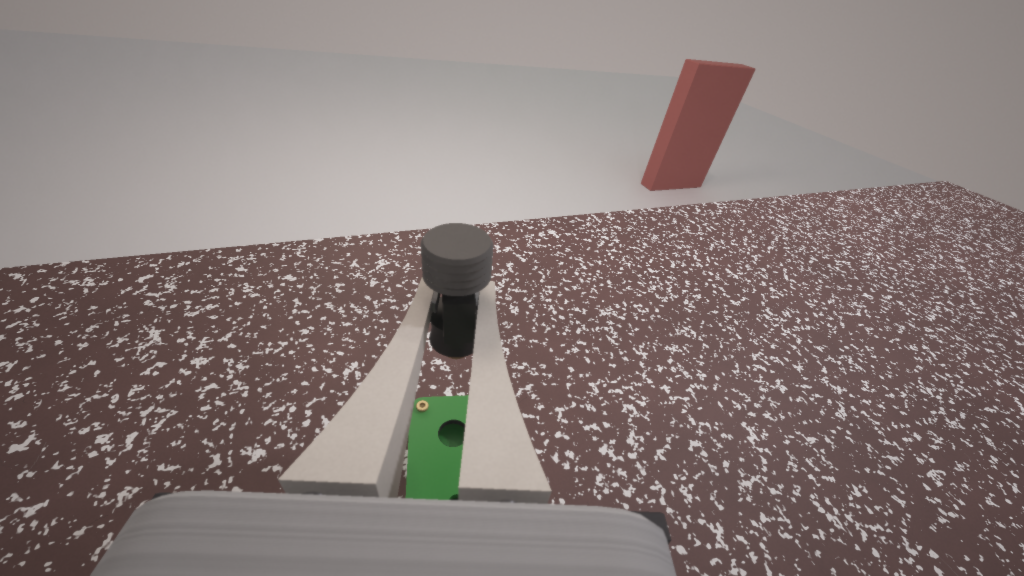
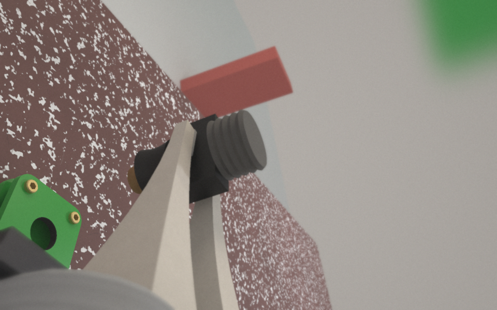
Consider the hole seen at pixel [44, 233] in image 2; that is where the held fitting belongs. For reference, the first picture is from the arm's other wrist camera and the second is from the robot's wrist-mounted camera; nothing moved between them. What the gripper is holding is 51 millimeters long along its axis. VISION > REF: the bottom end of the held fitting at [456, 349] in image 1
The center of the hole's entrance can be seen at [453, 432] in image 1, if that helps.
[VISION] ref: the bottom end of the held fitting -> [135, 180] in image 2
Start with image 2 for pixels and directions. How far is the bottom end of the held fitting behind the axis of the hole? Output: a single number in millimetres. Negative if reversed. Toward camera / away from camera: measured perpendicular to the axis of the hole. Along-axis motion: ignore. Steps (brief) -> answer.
Image 2: tip at [135, 180], hole at [44, 233]
Image 1: tip at [456, 349], hole at [453, 432]
Let g be the gap along the axis, d the offset away from image 2's camera, and s the offset downward in image 2
s ≈ -9.6 mm
In image 2 it looks 34.9 mm out along the axis: 0.73 g + 0.68 d + 0.03 s = 34.9
In image 1 it looks -1.6 mm across the axis (right is positive): 0.65 d + 0.76 s = -1.6
Solving: g = 40.0 mm, d = 8.8 mm
Answer: +8.8
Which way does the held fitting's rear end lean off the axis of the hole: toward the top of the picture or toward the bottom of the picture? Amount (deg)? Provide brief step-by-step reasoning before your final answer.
Tip at [135, 180]
50 mm back along its center line: [251, 139]
If it were straight, that would be at [254, 144]
The difference has a component of 5.0 px toward the top of the picture
At about 2.75 px/mm, that's 5.0 / 2.75 = 1.8 mm
Its rear end leans asin(1.8 / 50) = 2° that way, so its tip points toward the bottom of the picture
Answer: up, 2°
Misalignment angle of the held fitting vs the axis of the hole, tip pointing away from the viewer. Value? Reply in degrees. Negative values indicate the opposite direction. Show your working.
Tip at [135, 180]
50 mm back along its center line: [251, 139]
If it were straight, that would be at [254, 144]
The difference has a component of 1.0 px toward the viewer
At about 0.6 px/mm, that's 1.0 / 0.6 = 1.7 mm
Its rear end leans asin(1.7 / 50) = 2° that way, so its tip points away from the viewer
Answer: +2
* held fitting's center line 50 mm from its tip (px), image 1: [457, 243]
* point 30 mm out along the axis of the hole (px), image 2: [108, 214]
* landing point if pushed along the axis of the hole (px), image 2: [53, 206]
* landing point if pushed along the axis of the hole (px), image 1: [452, 407]
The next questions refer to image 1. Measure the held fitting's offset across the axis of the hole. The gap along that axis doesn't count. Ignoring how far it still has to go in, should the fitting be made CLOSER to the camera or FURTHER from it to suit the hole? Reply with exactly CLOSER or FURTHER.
CLOSER
